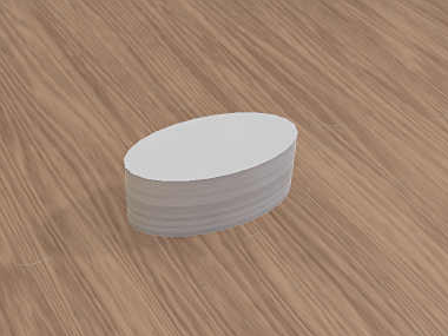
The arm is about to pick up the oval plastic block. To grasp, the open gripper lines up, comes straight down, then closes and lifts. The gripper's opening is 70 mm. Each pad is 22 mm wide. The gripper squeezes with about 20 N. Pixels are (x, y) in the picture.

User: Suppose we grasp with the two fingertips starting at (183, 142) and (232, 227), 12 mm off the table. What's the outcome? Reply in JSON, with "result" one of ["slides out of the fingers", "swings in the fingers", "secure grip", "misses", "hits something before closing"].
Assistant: {"result": "secure grip"}
